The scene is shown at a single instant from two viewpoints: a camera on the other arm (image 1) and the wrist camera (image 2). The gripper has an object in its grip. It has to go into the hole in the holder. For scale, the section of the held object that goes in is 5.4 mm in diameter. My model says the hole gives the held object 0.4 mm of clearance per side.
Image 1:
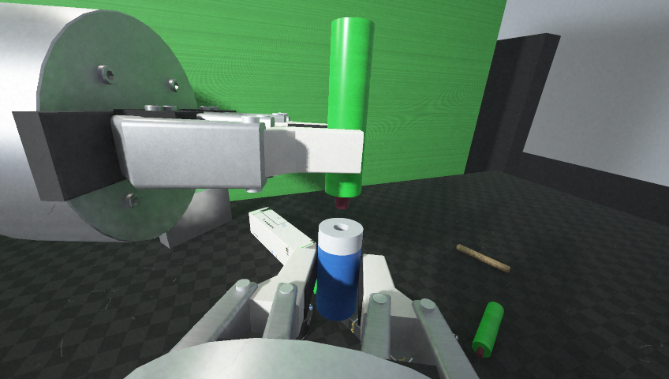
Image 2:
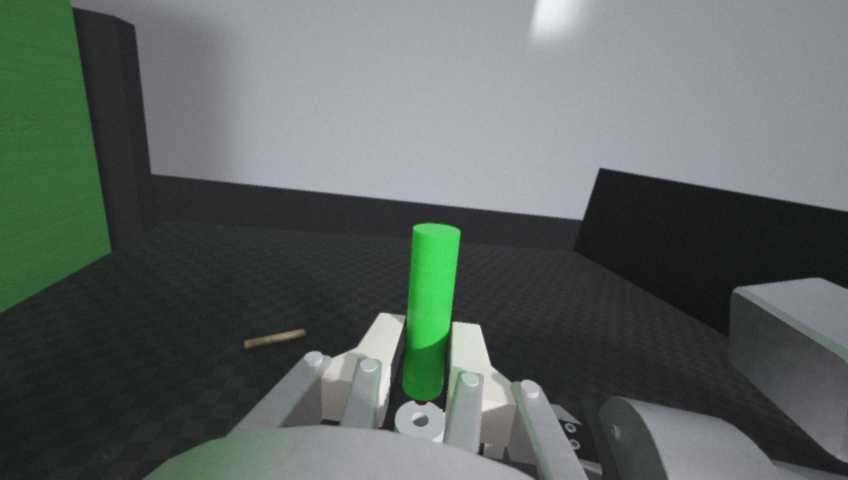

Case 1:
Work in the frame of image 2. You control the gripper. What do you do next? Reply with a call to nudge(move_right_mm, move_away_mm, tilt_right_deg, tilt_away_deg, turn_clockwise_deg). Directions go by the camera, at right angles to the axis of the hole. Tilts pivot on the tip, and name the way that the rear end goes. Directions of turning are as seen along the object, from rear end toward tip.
nudge(0.3, 0.1, 0, 0, 0)
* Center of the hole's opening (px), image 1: (340, 227)
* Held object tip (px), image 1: (341, 206)
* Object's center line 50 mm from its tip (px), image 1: (349, 78)
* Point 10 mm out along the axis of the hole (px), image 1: (342, 205)
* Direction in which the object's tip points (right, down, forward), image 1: [-0.05, 0.95, 0.31]
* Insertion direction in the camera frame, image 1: [-0.05, 0.95, 0.31]
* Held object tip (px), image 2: (421, 400)
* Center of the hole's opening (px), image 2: (420, 419)
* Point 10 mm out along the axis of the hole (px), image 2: (422, 398)
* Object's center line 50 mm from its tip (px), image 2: (432, 278)
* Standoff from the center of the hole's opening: 9.2 mm
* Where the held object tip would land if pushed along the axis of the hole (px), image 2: (419, 419)
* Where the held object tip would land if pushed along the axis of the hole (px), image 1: (340, 226)
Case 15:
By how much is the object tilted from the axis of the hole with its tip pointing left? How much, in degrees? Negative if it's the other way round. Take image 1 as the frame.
0
